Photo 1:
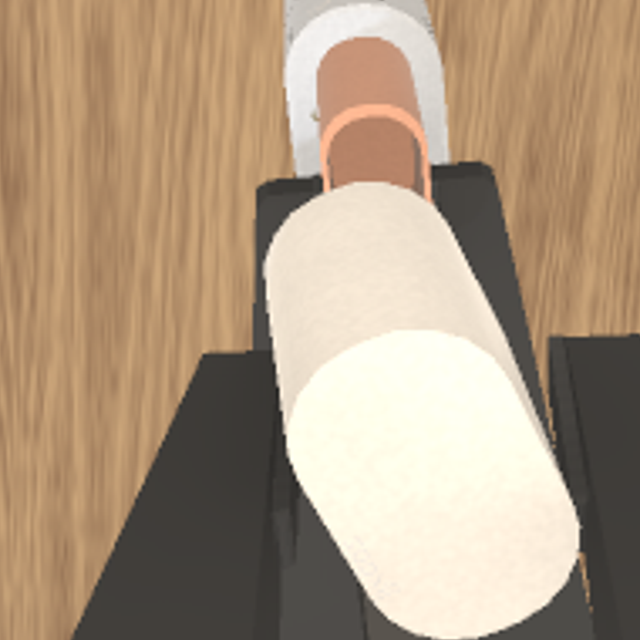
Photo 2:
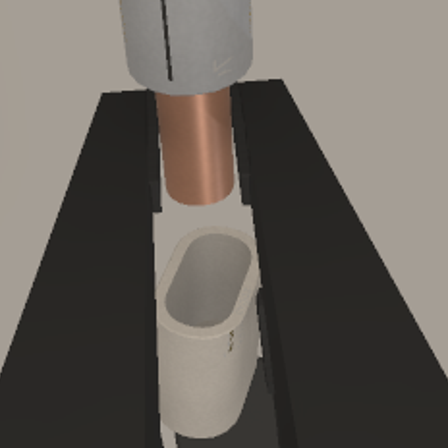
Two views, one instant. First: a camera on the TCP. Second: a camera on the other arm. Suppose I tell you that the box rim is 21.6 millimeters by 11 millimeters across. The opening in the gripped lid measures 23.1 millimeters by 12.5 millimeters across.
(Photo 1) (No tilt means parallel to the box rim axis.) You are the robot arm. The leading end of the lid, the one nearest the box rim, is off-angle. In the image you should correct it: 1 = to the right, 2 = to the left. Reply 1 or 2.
1
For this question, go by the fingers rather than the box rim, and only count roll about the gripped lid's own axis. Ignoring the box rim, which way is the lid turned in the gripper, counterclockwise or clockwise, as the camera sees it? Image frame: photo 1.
It's turned counterclockwise in the gripper.
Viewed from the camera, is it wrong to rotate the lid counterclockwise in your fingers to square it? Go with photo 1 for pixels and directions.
Yes
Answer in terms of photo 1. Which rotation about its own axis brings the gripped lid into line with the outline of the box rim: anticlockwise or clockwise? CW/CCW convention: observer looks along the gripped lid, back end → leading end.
Clockwise
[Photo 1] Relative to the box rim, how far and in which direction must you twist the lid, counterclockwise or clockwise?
Twist it 21° clockwise.
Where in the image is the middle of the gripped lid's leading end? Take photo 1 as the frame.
(391, 322)
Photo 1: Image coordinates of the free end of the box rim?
(379, 204)
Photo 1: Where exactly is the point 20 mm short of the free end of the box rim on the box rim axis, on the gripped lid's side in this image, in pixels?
(389, 283)
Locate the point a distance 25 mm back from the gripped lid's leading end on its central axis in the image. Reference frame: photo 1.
(429, 461)
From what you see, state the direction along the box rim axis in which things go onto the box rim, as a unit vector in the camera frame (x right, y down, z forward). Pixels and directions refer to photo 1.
[-0.12, -0.47, 0.87]
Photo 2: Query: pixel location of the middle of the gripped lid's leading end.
(209, 278)
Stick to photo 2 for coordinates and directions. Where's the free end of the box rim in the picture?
(198, 159)
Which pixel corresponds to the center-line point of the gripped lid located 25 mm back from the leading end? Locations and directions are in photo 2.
(207, 364)
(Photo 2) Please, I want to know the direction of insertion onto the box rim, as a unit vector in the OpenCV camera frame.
[-0.04, -0.78, -0.63]
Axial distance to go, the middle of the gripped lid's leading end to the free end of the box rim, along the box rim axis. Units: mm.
29.2 mm
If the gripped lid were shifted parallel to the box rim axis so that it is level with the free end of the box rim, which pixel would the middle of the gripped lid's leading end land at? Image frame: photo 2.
(199, 158)
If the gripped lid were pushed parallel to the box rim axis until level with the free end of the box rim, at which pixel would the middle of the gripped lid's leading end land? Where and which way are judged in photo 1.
(376, 202)
